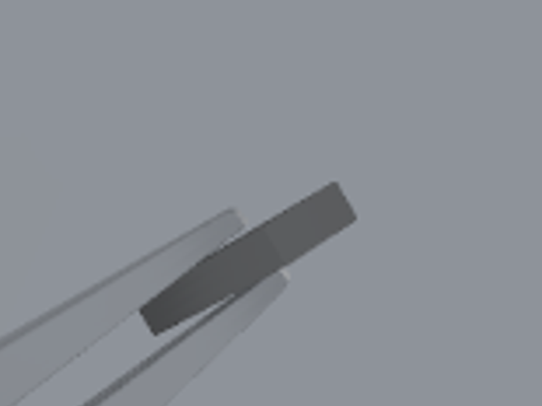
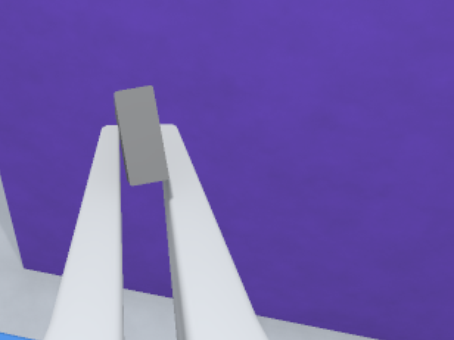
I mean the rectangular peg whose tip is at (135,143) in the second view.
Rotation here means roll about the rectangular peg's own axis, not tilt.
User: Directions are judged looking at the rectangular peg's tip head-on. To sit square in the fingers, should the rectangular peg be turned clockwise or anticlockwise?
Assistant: Anticlockwise

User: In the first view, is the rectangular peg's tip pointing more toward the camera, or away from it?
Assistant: Toward
